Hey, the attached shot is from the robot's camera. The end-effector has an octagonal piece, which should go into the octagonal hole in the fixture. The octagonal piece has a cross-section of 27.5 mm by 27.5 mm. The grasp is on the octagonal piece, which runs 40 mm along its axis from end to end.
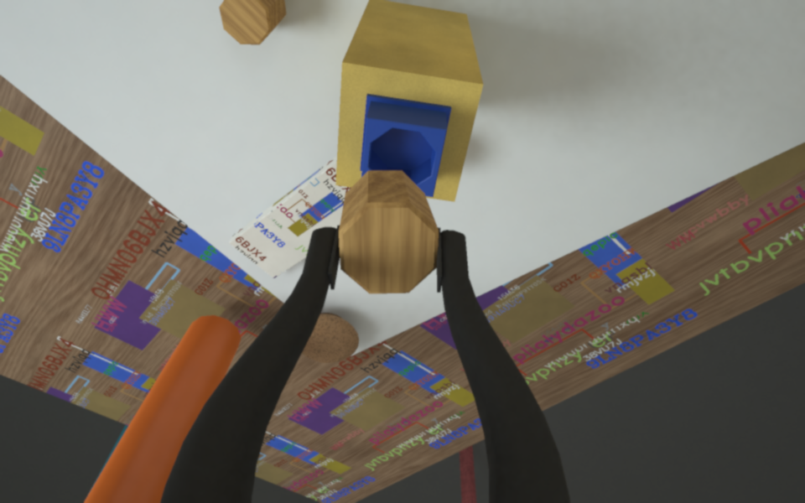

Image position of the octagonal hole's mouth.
(401, 160)
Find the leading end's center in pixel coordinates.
(385, 208)
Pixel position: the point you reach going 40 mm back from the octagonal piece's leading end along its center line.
(389, 251)
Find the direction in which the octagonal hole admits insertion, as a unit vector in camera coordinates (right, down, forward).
[0.04, -0.64, 0.77]
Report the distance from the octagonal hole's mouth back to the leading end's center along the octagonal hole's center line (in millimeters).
45.5 mm
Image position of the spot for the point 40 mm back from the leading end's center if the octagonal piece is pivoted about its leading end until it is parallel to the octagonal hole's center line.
(375, 285)
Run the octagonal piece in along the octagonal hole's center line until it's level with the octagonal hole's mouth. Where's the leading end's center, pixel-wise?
(392, 148)
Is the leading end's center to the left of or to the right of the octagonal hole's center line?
Left
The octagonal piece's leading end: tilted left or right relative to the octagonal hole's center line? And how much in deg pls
Left, 4°
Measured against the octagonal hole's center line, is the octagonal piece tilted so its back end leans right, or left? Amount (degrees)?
Right, 4°
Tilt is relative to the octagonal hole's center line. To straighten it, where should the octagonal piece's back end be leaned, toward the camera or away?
It should be leaned away from the camera.
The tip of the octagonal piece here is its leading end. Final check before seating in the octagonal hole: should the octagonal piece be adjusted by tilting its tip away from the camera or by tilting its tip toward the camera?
It should be adjusted by tilting its tip 17° toward the camera.
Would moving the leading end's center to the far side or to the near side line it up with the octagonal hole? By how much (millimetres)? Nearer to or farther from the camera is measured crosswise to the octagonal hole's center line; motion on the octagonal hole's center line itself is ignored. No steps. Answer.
Far side, 5.1 mm
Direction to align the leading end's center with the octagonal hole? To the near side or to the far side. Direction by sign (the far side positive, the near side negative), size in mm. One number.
+5.1
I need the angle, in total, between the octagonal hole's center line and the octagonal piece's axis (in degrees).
18°
